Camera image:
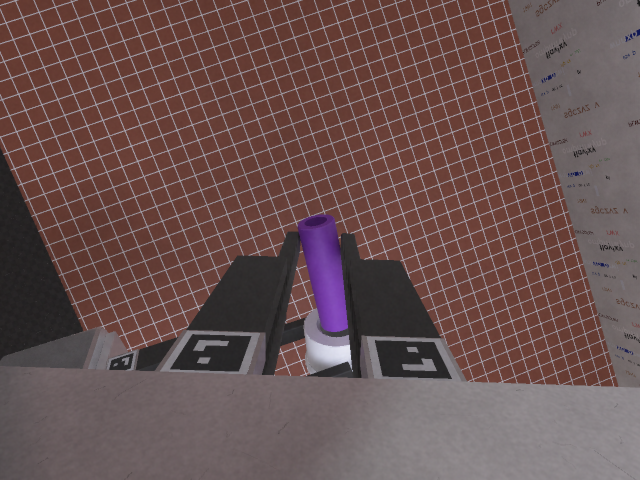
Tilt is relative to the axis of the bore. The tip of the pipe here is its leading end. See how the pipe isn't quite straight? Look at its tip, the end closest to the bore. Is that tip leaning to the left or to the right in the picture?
Right
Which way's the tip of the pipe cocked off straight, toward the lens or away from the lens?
Toward
